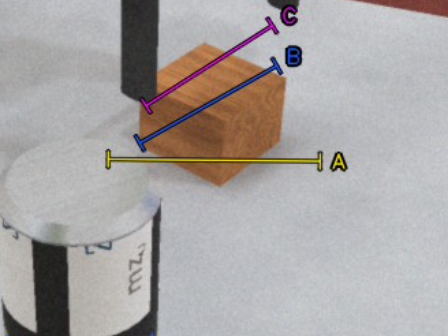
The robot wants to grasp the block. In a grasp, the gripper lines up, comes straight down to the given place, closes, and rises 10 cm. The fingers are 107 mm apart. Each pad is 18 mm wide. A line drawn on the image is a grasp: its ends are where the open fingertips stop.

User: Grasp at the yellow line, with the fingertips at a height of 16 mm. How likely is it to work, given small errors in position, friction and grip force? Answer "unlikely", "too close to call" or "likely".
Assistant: unlikely
